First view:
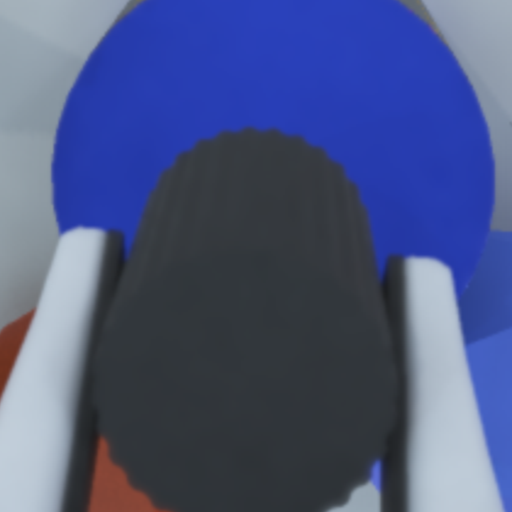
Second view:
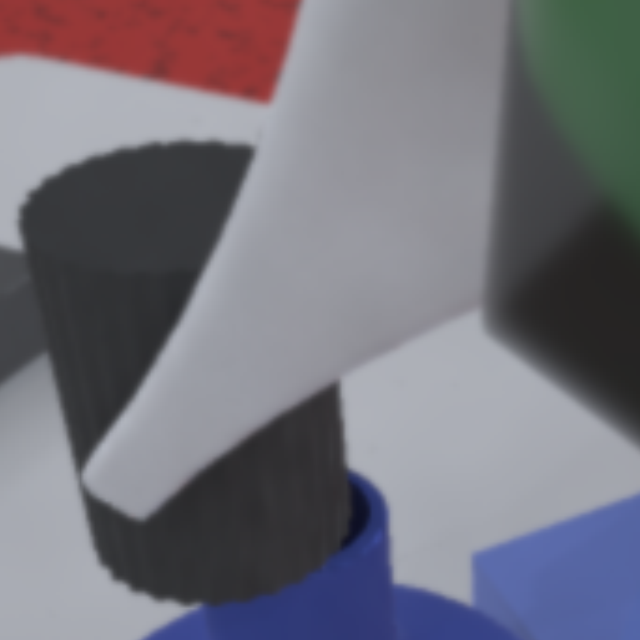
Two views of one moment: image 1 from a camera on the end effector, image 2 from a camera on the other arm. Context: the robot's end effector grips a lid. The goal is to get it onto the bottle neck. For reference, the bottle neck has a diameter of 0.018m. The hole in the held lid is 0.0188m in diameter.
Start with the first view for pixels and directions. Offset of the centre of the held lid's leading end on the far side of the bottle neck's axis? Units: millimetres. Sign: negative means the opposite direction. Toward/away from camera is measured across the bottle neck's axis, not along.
-6
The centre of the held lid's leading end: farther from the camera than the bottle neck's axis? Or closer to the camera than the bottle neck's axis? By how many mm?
Closer, 6 mm
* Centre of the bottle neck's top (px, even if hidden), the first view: (265, 293)
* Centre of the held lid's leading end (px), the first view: (255, 238)
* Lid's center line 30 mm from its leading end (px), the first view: (244, 384)
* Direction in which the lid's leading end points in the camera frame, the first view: [0.06, -0.13, 0.99]
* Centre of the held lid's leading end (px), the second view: (223, 522)
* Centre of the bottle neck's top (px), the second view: (289, 514)
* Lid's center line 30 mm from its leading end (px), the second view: (175, 219)
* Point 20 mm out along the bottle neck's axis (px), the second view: (266, 325)
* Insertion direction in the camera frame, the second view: [0.00, 0.77, 0.63]
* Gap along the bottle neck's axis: 0 mm
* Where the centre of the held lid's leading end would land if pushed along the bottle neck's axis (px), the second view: (223, 523)
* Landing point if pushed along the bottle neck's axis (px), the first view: (255, 237)
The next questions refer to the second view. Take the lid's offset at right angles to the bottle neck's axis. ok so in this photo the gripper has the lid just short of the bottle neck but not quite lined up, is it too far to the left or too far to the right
too far to the left
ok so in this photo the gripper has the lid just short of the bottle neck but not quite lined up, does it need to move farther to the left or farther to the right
farther to the right
